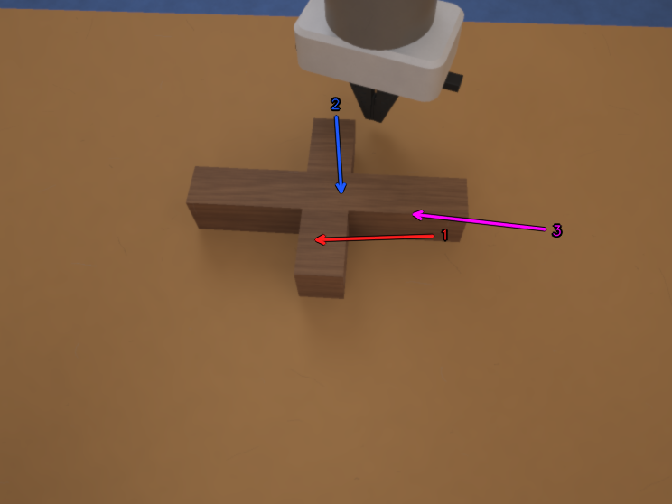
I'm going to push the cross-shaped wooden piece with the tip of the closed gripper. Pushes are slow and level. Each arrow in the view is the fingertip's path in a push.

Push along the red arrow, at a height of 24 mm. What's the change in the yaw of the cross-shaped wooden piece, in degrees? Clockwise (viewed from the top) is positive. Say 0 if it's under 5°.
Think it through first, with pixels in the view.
The push goes from (432, 236) to (316, 239).
In the view, it goes mostly left.
The center of mass is at (328, 204). Projected to the push's height, it's at (327, 196).
The push's line passes below the center of mass.
Pushing left, below the center of mass, turns it clockwise.
Answer: 19
